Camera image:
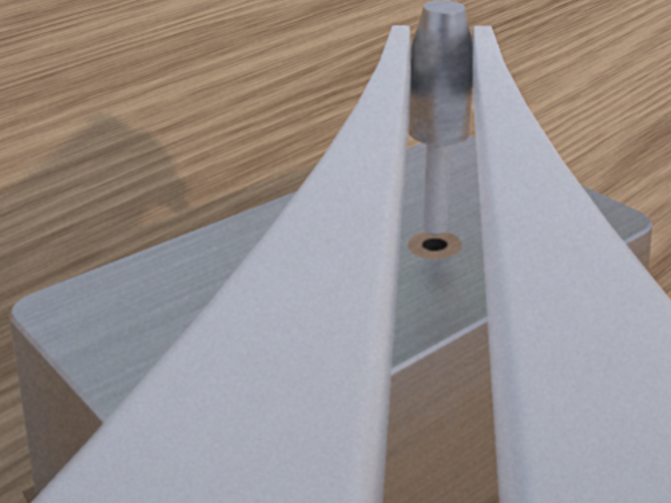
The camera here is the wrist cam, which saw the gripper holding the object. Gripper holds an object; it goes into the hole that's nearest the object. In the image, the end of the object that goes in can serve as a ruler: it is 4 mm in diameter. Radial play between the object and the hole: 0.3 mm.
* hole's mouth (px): (434, 244)
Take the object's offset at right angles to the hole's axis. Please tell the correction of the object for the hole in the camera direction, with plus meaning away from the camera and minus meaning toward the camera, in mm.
+1.6 mm
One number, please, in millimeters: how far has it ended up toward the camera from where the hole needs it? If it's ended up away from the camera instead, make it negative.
+1.6 mm
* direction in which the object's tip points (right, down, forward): [-0.04, 0.95, 0.32]
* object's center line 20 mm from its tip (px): (439, 121)
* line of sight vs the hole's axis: 59°
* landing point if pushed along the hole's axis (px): (435, 249)
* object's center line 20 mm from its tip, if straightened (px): (435, 121)
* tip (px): (435, 231)
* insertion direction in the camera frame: [0.00, 0.95, 0.32]
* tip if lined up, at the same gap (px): (434, 226)
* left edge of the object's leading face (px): (426, 230)
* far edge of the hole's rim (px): (434, 237)
